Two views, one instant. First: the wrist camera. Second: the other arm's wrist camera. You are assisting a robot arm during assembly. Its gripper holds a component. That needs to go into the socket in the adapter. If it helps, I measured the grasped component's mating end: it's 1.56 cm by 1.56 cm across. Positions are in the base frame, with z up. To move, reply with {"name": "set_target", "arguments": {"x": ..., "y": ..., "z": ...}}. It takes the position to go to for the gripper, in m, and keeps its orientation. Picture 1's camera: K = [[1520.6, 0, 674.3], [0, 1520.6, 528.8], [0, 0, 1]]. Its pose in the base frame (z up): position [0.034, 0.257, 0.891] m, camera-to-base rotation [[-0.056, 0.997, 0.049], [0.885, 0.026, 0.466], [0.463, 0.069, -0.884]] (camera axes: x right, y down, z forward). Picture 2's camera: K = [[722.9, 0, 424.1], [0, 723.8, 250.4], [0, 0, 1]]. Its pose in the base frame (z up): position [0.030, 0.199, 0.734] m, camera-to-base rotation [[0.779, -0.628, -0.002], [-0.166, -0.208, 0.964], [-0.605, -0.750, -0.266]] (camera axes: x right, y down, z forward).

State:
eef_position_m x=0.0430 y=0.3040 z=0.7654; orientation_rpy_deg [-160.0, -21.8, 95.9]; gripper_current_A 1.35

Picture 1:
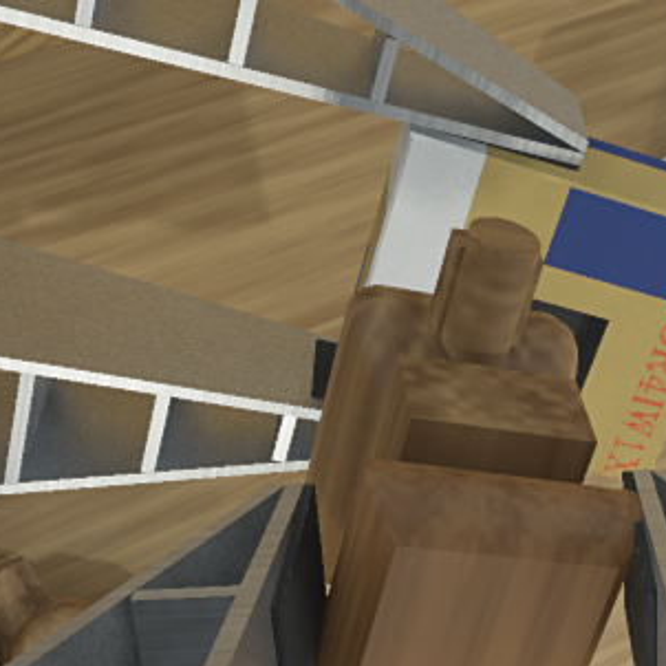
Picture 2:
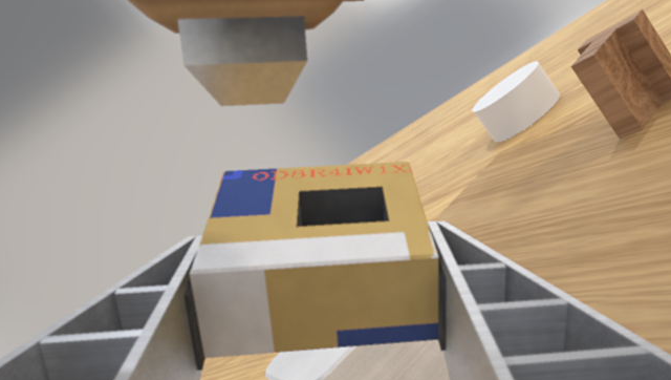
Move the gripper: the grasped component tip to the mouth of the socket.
{"name": "set_target", "arguments": {"x": 0.0419, "y": 0.3266, "z": 0.7427}}

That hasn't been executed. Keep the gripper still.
{"name": "set_target", "arguments": {"x": 0.0430, "y": 0.3040, "z": 0.7654}}
